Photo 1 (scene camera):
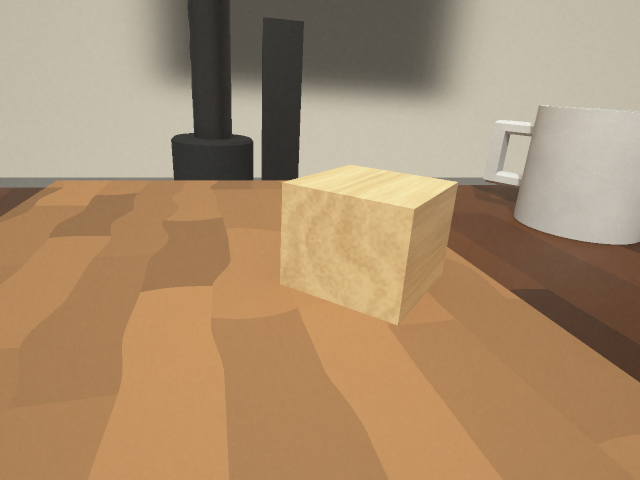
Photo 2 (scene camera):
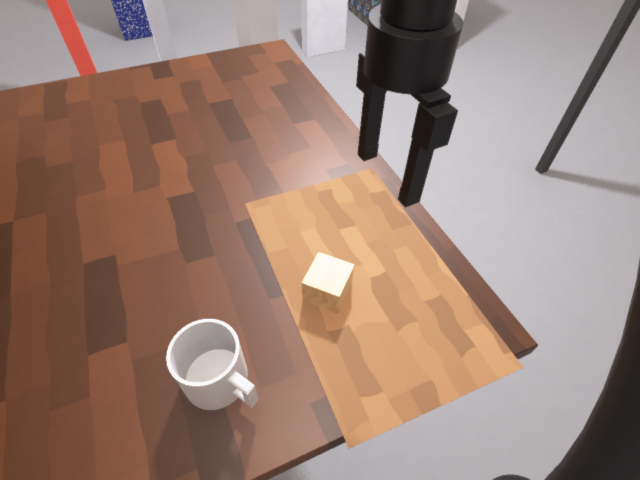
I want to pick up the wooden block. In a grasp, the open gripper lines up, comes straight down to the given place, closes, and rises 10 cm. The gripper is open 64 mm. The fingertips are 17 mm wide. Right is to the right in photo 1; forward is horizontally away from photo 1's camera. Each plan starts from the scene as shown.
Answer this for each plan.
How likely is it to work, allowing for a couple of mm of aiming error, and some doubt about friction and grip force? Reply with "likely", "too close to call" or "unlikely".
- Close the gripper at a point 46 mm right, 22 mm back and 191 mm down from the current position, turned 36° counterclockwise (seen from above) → likely
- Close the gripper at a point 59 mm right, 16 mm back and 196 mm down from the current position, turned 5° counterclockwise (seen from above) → unlikely
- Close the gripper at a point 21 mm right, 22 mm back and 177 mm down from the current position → unlikely
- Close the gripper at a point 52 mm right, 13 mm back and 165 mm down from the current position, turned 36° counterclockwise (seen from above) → unlikely
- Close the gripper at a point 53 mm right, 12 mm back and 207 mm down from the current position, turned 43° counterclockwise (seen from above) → likely
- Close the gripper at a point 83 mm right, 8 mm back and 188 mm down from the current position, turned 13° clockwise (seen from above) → unlikely
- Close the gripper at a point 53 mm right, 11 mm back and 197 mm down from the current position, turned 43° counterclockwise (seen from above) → likely
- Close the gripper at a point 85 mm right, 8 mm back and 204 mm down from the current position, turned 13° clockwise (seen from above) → unlikely
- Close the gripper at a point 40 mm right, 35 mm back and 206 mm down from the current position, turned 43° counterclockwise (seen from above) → likely
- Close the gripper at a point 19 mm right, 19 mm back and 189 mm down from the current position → unlikely
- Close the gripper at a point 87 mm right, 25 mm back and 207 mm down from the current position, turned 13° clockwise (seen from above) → unlikely
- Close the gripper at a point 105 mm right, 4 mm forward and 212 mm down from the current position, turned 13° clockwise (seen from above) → unlikely
